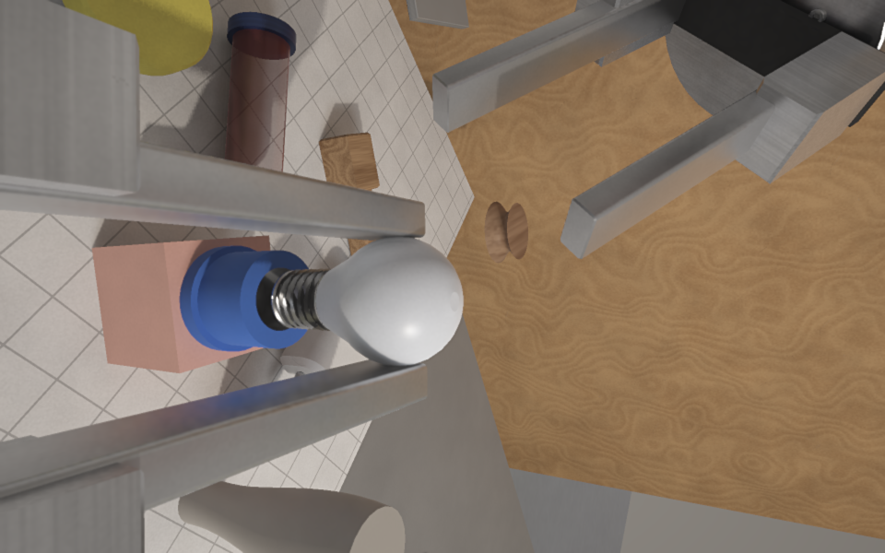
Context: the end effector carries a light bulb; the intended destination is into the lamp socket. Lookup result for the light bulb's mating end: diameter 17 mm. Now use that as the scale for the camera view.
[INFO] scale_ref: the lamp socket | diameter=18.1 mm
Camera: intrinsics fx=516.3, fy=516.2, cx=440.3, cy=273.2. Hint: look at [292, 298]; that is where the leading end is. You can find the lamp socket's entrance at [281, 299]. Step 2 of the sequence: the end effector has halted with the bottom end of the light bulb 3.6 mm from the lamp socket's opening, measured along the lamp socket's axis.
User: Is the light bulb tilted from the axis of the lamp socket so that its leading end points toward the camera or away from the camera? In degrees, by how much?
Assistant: 0.0°

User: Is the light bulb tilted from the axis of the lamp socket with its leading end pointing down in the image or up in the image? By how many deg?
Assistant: 0.0°

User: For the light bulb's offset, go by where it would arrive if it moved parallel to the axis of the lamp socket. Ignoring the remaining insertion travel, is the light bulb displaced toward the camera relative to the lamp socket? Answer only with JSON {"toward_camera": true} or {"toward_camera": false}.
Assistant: {"toward_camera": false}

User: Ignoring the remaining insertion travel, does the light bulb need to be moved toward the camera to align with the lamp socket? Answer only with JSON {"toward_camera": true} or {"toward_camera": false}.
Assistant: {"toward_camera": true}

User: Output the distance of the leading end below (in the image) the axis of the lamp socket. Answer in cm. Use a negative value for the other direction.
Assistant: -0.01

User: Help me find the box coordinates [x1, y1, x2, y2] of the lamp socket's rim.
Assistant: [255, 267, 304, 330]

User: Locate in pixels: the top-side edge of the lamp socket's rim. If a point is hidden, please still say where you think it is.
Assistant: [282, 267]

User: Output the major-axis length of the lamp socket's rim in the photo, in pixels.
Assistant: 63 px

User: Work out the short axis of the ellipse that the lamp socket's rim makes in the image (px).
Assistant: 49 px

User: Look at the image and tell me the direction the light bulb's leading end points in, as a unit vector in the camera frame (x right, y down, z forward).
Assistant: [-0.86, 0.01, 0.51]

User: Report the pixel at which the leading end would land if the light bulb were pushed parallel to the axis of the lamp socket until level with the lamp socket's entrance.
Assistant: [283, 298]

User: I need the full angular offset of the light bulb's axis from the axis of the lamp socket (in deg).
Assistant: 0.0°
